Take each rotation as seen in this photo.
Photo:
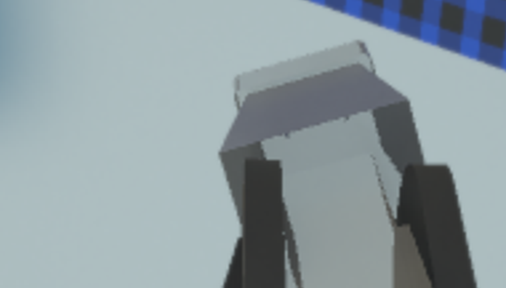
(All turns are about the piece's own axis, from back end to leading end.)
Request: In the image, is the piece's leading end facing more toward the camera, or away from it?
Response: Away
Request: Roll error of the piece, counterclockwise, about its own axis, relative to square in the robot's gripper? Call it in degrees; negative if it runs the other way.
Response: +18
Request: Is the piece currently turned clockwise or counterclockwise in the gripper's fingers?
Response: Counterclockwise
